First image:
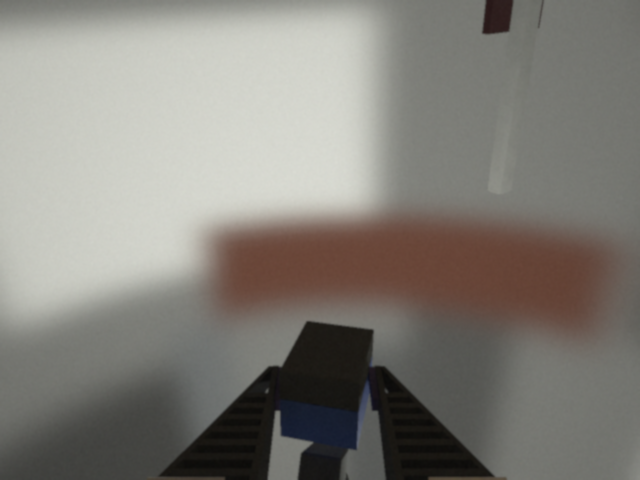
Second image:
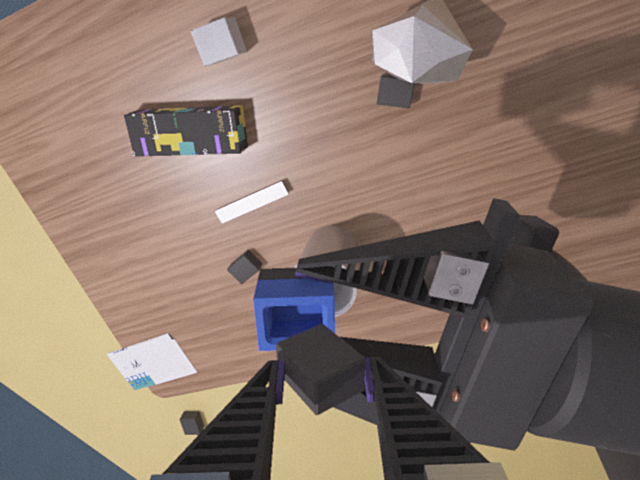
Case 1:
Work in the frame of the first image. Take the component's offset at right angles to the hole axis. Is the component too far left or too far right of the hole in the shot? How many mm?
Left, 0.7 mm

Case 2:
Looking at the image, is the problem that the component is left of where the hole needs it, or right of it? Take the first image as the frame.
It's left of it.

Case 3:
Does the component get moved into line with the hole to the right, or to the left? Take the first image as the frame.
right

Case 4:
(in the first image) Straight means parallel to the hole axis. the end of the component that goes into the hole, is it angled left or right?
right

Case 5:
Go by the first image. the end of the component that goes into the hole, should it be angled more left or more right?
left

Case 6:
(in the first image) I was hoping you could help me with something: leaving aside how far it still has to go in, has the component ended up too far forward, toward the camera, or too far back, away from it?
forward

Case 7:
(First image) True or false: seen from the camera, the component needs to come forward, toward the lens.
False

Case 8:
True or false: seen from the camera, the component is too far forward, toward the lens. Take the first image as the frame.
True

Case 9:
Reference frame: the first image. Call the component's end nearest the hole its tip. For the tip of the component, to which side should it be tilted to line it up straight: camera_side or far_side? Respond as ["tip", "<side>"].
["tip", "camera_side"]

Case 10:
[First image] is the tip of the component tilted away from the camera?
yes
